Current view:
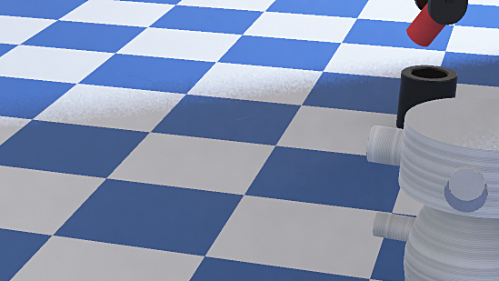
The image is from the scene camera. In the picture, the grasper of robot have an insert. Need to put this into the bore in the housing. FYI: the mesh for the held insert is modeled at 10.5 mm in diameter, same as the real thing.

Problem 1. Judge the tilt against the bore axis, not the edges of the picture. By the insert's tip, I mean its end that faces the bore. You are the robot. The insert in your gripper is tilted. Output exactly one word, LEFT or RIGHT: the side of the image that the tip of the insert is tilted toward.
LEFT

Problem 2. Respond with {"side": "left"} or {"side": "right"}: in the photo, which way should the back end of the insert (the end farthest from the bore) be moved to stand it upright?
{"side": "left"}

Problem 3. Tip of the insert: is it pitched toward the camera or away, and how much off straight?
Away, 19°

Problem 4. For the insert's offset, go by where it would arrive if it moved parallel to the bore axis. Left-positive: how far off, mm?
5.5 mm

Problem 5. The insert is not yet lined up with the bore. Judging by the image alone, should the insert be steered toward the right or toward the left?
Toward the right
